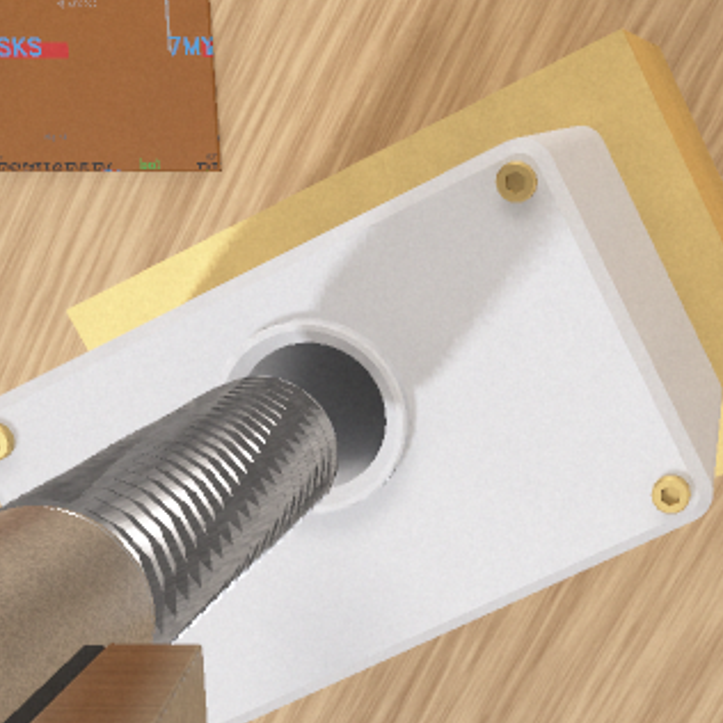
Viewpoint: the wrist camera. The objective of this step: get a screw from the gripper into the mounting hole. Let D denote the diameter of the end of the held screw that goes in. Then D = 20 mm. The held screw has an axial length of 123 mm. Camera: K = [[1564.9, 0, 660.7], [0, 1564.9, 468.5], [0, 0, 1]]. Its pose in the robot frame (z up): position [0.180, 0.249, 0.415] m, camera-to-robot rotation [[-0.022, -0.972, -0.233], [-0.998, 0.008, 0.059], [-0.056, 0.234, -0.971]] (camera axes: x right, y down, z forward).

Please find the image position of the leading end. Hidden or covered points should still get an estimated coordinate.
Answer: (265, 448)

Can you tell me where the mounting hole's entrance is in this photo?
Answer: (308, 419)

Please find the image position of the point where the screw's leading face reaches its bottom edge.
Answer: (269, 516)

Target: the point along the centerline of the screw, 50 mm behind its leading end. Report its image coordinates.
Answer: (110, 563)

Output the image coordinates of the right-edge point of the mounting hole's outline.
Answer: (382, 420)

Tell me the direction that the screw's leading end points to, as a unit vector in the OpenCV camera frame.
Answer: [0.06, -0.24, 0.97]

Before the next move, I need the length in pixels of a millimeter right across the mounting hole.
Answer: 7.0

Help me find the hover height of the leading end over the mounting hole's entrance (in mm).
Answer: 19.4 mm

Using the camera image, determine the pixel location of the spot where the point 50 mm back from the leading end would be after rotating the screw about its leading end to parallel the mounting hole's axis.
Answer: (110, 561)

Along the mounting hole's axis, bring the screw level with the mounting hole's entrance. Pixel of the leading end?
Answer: (306, 418)

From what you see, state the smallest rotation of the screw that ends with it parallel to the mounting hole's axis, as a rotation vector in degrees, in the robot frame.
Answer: [0, 0, 0]

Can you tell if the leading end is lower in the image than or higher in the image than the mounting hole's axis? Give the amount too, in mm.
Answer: Higher, 0.2 mm

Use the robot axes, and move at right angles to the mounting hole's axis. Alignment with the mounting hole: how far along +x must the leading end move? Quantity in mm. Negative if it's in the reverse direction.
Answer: -0.2

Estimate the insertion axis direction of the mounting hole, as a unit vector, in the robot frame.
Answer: [0.00, 0.00, -1.00]

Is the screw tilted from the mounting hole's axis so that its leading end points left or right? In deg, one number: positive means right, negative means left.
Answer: 0
